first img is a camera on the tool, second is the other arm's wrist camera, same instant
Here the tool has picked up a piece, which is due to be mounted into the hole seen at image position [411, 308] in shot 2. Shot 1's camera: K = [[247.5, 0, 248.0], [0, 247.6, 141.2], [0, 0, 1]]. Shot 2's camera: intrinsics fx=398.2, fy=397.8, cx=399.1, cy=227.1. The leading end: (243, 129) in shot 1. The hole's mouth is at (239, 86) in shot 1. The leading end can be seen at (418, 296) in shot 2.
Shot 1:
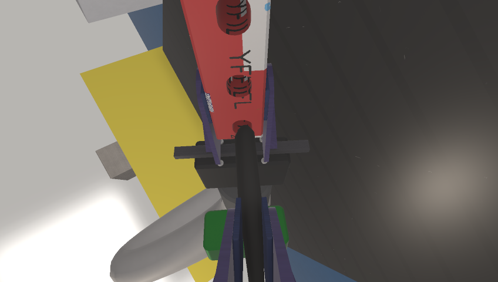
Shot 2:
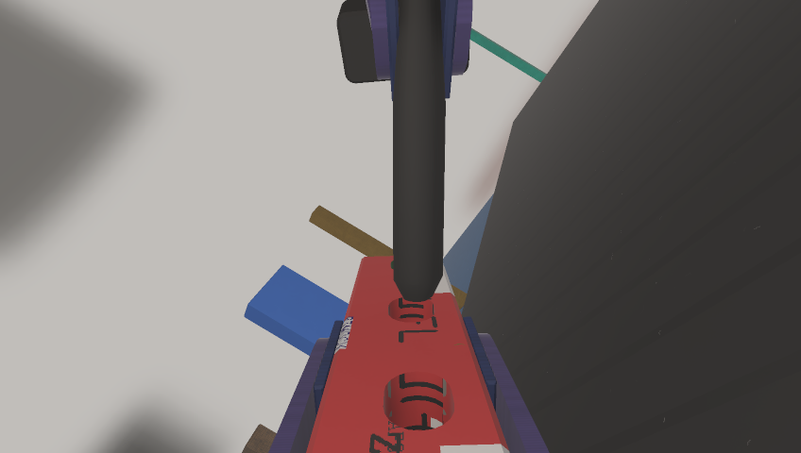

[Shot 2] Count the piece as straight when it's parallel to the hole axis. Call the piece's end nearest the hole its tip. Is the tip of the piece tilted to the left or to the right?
The tip is tilted to the left.
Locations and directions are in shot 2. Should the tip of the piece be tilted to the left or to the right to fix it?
The tip should be tilted to the right.
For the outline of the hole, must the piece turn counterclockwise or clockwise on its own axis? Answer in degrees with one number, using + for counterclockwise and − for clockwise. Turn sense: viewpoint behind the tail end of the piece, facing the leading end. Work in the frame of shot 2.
29
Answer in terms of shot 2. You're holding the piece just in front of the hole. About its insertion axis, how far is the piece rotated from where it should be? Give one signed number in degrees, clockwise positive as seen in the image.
+29°
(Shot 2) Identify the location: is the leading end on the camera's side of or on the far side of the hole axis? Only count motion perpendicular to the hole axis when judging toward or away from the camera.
camera's side
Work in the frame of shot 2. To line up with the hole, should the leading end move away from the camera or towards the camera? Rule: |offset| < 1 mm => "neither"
away
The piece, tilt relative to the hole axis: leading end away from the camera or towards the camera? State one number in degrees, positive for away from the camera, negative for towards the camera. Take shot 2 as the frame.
-5
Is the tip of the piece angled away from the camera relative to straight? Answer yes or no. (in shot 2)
no
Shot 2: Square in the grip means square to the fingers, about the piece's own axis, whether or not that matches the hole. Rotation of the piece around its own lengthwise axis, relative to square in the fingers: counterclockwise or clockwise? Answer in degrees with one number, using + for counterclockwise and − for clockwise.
-29
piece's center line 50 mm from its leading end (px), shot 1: (252, 234)
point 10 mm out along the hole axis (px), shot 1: (239, 104)
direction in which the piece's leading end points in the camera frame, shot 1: [-0.08, -0.83, 0.56]
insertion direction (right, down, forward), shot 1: [-0.05, -0.87, 0.49]
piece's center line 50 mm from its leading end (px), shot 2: (420, 25)
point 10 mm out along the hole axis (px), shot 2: (410, 270)
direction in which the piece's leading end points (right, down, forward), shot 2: [0.00, 0.99, 0.15]
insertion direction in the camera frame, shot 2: [0.03, 0.97, 0.23]
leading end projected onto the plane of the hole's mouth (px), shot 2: (419, 347)
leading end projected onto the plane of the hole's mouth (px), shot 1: (243, 110)
